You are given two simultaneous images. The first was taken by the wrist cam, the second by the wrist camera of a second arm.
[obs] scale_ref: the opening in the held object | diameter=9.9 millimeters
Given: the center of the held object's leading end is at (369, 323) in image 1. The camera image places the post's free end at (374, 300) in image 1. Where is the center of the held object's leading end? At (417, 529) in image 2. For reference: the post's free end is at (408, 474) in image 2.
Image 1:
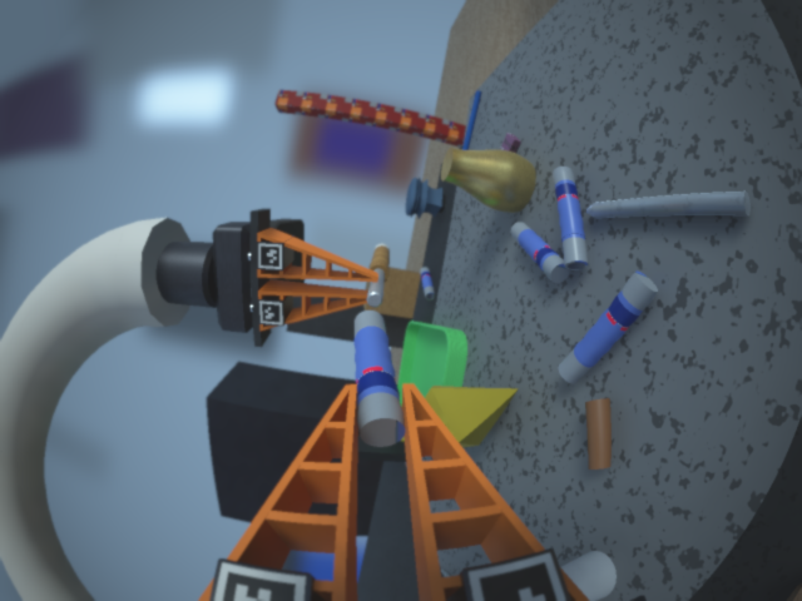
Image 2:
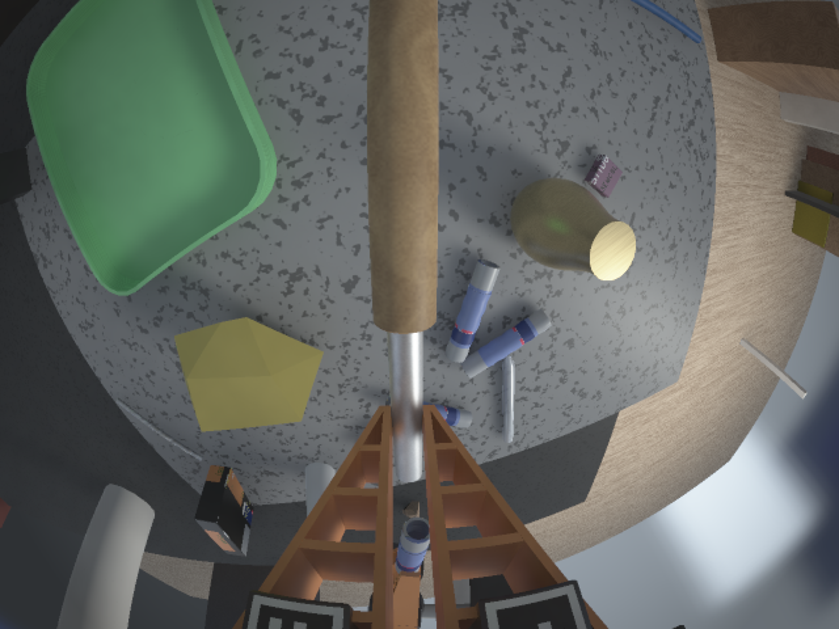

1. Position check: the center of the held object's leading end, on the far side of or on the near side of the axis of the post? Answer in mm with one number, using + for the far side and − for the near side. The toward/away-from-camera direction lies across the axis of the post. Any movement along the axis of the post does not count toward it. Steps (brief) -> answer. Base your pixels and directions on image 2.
Image 2: leading end at (417, 529), post at (408, 474)
Image 1: leading end at (369, 323), post at (374, 300)
Let g be the gap along the axis, d the offset away from image 2's camera, and s the offset to the right in image 2
s ≈ 3.0 mm
In image 2 it looks 25.4 mm out along the axis: 0.63 g - 0.77 d + 0.02 s = 25.4
In image 1 it looks -1.0 mm across the axis (right is positive): 1.0 d - 0.07 s = -1.0
Solving: g = 39.3 mm, d = -0.8 mm
So: -0.8
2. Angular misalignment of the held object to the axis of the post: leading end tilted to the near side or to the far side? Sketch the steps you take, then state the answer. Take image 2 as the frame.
Leading end at (417, 529)
50 mm back along its center line: (408, 561)
If it were straight, that would be at (418, 571)
The difference has a component of 9.5 px to the far side
At about 1.54 px/mm, that's 9.5 / 1.54 = 6.2 mm
Its rear end leans asin(6.2 / 50) = 7° that way, so its leading end points to the near side
So: near side
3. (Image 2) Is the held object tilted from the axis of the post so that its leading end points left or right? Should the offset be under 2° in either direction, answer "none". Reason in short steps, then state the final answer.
Leading end at (417, 529)
50 mm back along its center line: (408, 561)
If it were straight, that would be at (418, 571)
The difference has a component of 9.4 px left
At about 1.85 px/mm, that's 9.4 / 1.85 = 5.1 mm
Its rear end leans asin(5.1 / 50) = 6° that way, so its leading end points right
So: right
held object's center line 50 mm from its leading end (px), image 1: (378, 401)
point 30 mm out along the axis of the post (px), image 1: (371, 321)
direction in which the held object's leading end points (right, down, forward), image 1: [-0.14, -0.43, 0.89]
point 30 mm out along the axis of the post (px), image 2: (410, 517)
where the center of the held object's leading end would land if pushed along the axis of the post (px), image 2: (417, 475)
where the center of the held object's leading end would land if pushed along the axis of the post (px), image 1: (373, 295)
